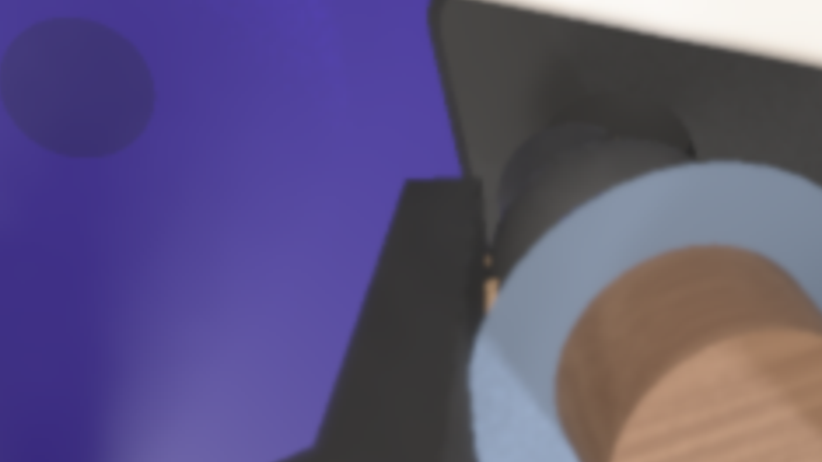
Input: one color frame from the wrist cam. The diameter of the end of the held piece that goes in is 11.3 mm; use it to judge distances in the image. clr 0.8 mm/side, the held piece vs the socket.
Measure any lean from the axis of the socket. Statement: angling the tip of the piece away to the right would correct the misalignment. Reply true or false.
true

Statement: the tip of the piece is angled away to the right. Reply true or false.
false

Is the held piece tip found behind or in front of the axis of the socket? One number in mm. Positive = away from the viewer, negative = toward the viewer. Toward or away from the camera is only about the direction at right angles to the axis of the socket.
+0.4

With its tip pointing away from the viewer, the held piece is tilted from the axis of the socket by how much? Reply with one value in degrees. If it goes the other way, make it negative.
+1

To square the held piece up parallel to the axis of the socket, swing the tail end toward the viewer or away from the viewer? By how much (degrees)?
1° away
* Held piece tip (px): (565, 186)
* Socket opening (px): (616, 164)
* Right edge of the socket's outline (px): (696, 167)
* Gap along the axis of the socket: 3.3 mm
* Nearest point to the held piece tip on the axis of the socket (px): (615, 182)
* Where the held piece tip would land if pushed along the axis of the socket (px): (566, 168)
